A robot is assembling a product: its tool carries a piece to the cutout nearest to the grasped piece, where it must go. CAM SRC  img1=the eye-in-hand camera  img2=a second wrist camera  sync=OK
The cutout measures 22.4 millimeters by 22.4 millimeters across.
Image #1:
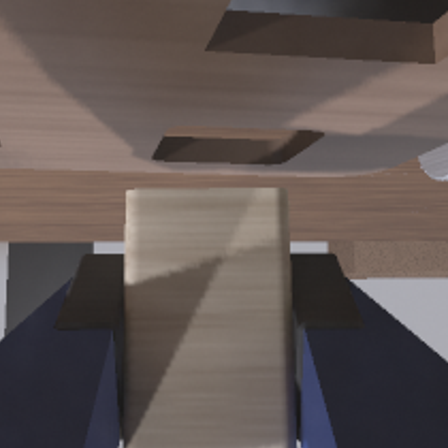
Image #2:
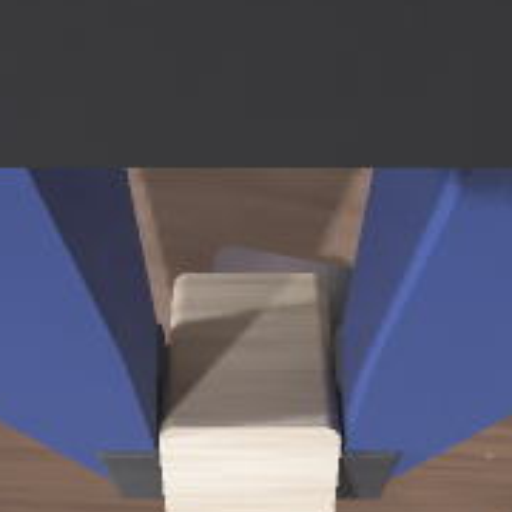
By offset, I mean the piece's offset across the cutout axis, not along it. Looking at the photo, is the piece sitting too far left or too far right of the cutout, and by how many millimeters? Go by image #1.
Too far left, 4 mm

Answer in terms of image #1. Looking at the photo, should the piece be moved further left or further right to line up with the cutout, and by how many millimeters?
Further right, 4 mm

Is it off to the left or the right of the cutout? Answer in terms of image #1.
left

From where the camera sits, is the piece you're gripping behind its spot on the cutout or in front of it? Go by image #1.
In front
